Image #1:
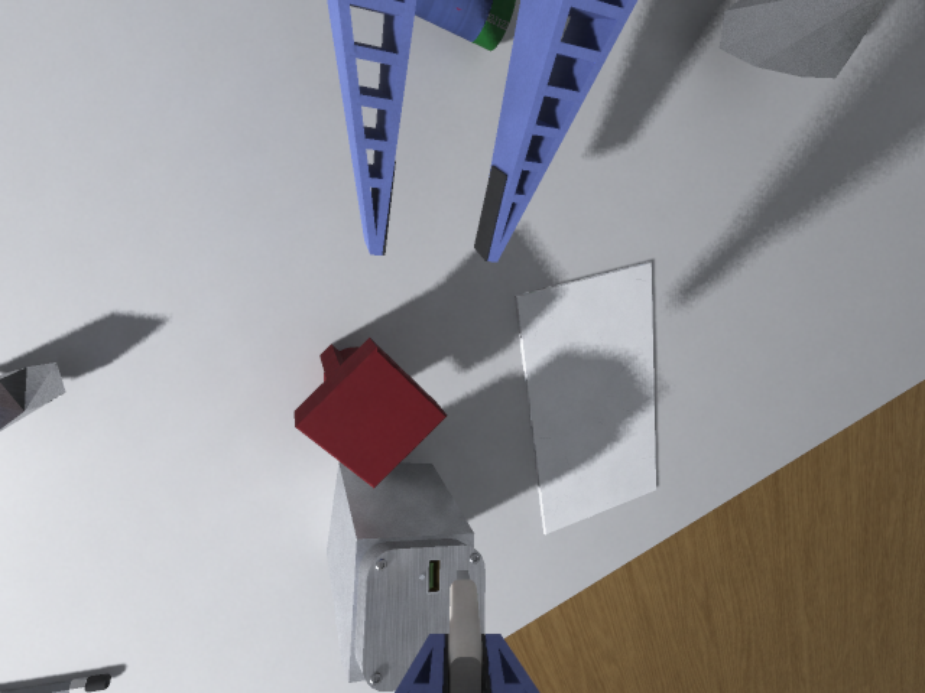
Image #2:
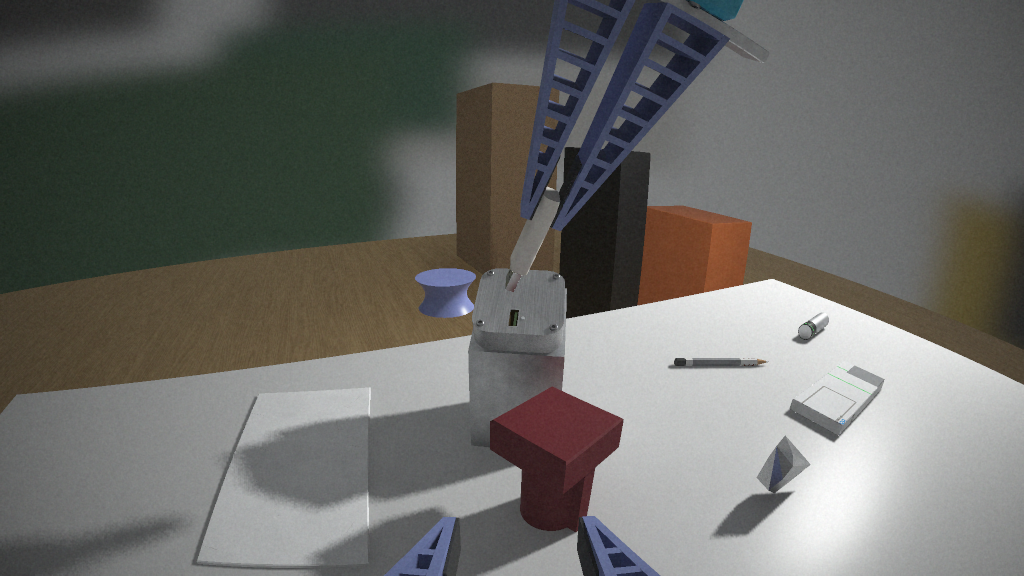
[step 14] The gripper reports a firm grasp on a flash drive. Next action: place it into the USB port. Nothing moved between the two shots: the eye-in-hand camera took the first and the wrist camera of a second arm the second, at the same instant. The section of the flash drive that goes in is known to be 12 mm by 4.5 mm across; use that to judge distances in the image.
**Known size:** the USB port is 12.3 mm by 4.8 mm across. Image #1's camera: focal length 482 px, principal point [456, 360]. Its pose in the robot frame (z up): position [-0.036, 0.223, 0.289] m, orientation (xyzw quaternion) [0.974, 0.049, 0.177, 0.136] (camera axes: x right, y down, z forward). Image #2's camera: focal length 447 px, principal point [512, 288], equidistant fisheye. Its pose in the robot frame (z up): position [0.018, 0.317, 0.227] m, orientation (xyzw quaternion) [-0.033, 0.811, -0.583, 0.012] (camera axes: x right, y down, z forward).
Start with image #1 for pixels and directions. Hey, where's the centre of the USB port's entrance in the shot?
[434, 575]
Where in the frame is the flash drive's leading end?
[463, 586]
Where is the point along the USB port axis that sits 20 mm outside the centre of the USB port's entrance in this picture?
[452, 589]
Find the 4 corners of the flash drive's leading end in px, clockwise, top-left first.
[456, 569], [469, 569], [469, 603], [456, 603]
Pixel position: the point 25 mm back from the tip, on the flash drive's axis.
[464, 624]
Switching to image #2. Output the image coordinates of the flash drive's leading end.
[509, 284]
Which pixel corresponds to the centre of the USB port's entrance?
[513, 317]
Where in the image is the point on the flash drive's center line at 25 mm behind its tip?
[528, 244]
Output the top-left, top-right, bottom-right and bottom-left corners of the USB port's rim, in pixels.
[510, 309], [519, 310], [516, 326], [508, 325]
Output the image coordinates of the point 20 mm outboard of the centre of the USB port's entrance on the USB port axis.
[512, 292]
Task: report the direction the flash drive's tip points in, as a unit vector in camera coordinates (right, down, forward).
[-0.36, 0.76, 0.54]
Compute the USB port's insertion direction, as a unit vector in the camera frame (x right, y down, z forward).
[0.03, 0.72, 0.69]
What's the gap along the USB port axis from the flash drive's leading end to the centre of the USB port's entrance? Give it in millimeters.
28 mm
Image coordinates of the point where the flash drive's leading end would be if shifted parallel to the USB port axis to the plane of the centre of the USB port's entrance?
[511, 321]
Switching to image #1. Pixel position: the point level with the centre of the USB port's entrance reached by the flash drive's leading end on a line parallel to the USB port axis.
[436, 567]
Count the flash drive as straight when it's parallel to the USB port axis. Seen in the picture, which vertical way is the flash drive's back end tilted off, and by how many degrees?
Down, 10°
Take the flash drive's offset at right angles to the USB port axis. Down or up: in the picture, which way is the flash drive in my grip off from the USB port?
up
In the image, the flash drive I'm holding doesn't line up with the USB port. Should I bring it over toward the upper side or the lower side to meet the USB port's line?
lower
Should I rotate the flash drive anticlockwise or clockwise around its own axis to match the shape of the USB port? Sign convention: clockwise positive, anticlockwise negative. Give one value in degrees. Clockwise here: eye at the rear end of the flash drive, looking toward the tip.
3
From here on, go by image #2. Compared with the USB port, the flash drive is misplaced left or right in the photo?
Left
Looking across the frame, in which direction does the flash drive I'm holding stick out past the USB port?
To the left.
